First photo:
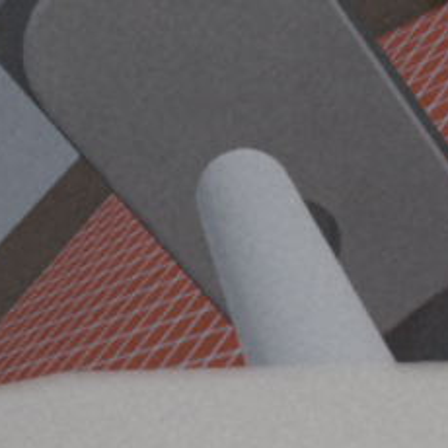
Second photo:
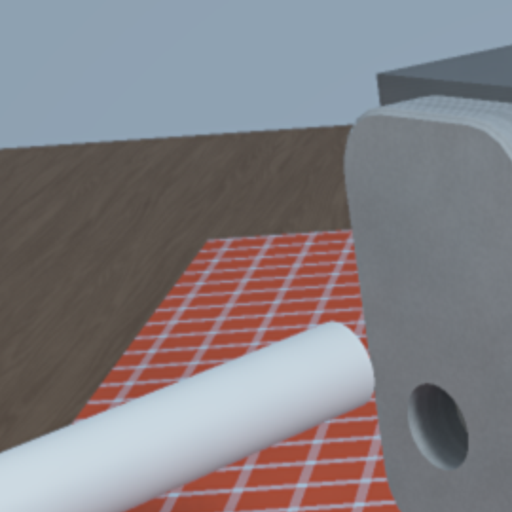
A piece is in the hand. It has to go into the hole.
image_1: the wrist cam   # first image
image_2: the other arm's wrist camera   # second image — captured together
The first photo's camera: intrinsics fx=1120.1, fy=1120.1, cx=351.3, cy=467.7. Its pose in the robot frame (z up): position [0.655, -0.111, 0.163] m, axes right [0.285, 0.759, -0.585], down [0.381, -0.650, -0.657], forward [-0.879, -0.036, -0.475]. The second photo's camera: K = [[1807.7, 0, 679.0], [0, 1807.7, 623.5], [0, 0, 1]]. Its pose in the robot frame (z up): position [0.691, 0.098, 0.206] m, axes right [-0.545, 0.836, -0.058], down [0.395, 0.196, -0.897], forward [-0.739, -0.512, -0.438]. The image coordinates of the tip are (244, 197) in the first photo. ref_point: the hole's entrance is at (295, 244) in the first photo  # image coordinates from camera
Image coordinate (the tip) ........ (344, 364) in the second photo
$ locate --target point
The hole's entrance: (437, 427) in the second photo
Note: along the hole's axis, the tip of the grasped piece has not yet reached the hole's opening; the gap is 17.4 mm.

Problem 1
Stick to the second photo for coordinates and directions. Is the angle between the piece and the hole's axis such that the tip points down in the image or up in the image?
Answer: up
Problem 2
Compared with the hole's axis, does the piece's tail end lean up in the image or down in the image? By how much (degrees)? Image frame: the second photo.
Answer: down, 3°
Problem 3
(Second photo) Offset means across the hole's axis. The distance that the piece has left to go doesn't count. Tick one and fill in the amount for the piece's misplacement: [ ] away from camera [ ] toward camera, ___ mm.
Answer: Toward camera, 6.1 mm
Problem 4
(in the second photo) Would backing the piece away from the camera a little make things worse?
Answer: No
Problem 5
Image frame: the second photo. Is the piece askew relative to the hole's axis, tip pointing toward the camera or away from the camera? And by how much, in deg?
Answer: toward, 1°
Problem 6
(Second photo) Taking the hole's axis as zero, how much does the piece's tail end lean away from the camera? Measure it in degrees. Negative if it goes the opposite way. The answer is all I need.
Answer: 1
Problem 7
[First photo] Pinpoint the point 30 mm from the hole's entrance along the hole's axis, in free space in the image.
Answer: (323, 306)
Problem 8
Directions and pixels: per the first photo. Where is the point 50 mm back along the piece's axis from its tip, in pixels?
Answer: (305, 336)
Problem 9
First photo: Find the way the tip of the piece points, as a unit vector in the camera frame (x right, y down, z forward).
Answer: [-0.21, -0.50, 0.84]
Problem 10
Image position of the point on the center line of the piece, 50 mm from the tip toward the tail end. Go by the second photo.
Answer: (73, 479)
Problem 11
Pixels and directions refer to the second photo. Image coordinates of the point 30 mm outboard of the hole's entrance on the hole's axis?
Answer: (296, 482)
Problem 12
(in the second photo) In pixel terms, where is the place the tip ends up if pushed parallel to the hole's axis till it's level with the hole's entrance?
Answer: (426, 336)
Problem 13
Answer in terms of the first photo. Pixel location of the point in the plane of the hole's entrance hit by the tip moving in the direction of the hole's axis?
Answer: (234, 169)
